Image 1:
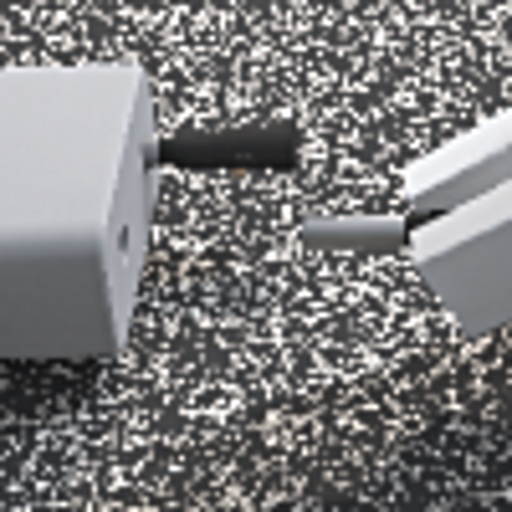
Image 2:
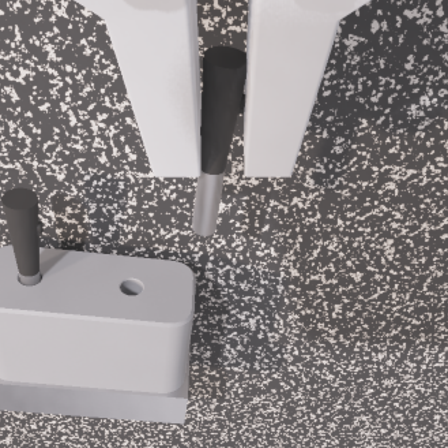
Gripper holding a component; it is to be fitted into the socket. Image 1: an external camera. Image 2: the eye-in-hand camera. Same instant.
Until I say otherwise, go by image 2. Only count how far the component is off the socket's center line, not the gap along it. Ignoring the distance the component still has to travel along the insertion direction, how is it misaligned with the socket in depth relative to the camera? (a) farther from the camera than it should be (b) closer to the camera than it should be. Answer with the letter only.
b
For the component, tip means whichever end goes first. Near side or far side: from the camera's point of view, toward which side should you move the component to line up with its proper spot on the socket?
Far side
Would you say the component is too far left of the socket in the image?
No
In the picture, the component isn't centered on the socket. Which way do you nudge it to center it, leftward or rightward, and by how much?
Leftward, 13.3 mm
